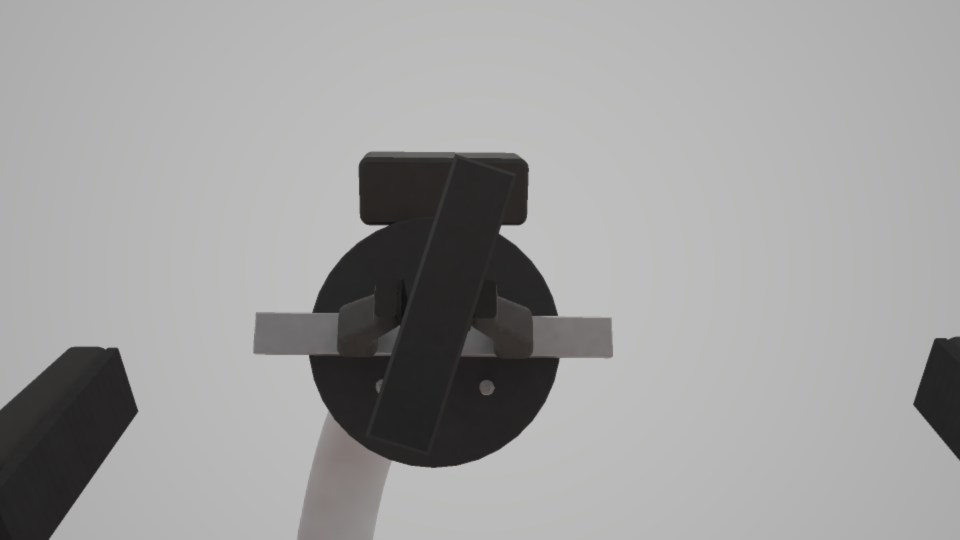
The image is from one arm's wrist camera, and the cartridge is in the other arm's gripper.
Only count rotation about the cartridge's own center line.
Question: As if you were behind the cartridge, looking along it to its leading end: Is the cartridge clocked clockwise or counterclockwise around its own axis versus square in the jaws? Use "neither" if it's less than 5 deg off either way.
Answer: counterclockwise
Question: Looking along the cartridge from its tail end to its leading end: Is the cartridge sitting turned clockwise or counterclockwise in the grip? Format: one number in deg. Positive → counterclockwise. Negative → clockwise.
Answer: 16.5
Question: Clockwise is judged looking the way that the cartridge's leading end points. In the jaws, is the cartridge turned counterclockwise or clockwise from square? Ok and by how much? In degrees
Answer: counterclockwise, 16.5 deg
